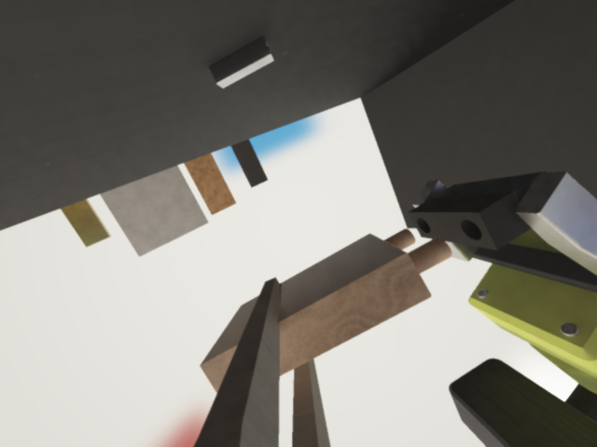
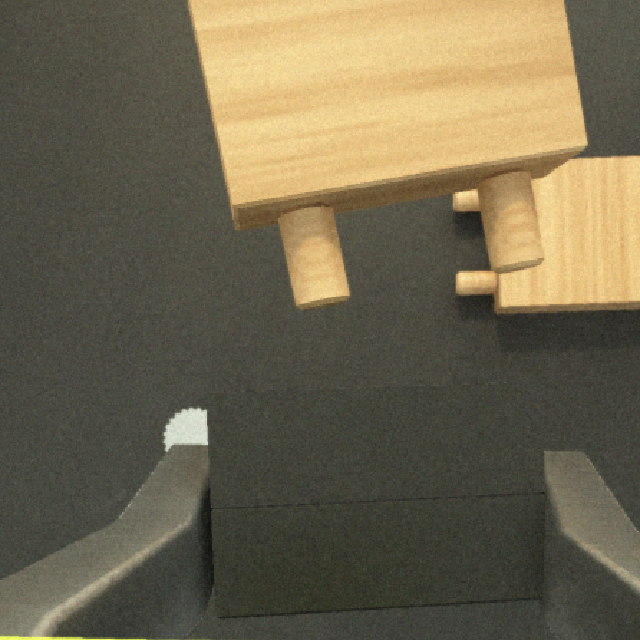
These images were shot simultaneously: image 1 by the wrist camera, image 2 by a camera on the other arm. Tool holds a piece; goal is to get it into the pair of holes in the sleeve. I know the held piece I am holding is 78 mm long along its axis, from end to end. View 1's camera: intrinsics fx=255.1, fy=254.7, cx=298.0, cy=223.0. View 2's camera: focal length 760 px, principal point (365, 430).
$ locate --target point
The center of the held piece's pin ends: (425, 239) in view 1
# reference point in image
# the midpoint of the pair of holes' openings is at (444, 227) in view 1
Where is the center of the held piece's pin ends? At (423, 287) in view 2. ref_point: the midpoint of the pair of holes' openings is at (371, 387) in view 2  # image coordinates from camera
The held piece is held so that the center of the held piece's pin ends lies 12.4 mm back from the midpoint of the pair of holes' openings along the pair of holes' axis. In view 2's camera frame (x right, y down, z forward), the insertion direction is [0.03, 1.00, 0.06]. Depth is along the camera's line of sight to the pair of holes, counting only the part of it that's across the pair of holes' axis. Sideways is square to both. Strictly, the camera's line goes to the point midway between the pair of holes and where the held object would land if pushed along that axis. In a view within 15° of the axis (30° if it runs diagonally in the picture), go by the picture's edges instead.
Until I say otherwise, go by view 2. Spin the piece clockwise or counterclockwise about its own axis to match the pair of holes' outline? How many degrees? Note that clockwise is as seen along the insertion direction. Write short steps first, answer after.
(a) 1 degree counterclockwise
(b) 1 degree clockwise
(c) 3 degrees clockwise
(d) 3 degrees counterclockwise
Across its tip, its midline runs from (298, 311) to (542, 264)
Matched to the pair of holes, that would run from (297, 311) to (545, 263)
So it's rolled about 3° counterclockwise
Final answer: c
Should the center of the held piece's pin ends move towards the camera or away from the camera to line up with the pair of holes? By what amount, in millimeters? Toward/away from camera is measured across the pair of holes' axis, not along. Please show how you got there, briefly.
View 2: tip at (423, 287), pair of holes at (371, 387)
View 1: tip at (425, 239), pair of holes at (444, 227)
Let g be the gap along the axis, d the offset away from view 2's camera, and s the offset to the right in view 2
s ≈ 6.8 mm
In view 2 it looks 12.4 mm out along the axis: 1.0 g + 0.01 d = 12.4
In view 1 it looks 0.3 mm across the axis (down is positive): -0.86 d + 0.52 s = 0.3
Solving: g = 12.4 mm, d = 3.8 mm
Final answer: Towards, 3.8 mm
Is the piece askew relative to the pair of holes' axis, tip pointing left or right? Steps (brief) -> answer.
Tip at (423, 287)
30 mm back along its center line: (376, 44)
If it were straight, that would be at (416, 43)
The difference has a component of 39.3 px left
At about 8.12 px/mm, that's 39.3 / 8.12 = 4.8 mm
Its tail end leans asin(4.8 / 30) = 9° that way, so its tip points right
Final answer: Right
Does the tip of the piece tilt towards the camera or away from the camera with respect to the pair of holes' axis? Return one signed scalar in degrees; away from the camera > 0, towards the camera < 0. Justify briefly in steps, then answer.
If it were straight, the piece would be seen about 97° from end-on
It's seen about 94° from end-on
Its tail end leans 97 - 94 = 3° towards the camera, so its tip points away from the camera
Final answer: +3
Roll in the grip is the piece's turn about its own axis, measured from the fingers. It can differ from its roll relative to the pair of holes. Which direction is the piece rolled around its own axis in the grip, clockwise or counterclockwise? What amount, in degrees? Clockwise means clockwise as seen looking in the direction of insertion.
Counterclockwise, 17 degrees
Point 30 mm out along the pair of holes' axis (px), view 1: (377, 268)
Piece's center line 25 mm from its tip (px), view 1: (361, 275)
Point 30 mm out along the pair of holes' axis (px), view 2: (363, 137)
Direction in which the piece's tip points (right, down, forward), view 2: [0.20, 0.98, 0.09]
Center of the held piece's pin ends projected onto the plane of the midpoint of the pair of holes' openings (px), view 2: (426, 385)
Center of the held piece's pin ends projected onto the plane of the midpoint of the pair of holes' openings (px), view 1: (454, 221)
